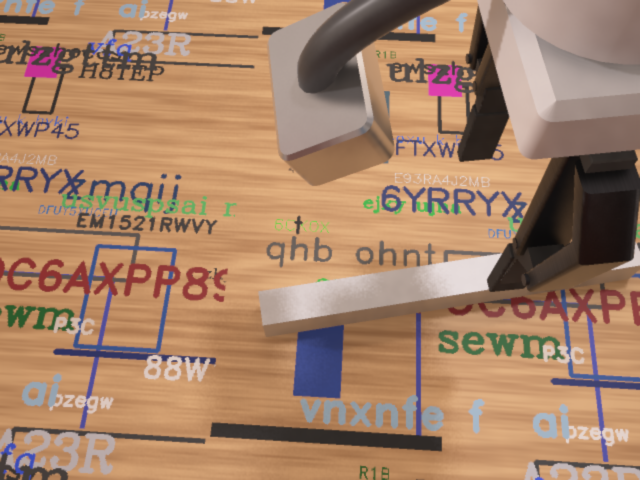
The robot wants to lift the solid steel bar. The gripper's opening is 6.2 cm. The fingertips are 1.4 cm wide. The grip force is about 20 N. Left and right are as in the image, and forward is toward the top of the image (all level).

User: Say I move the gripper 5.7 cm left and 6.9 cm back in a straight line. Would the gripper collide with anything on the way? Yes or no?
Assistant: No
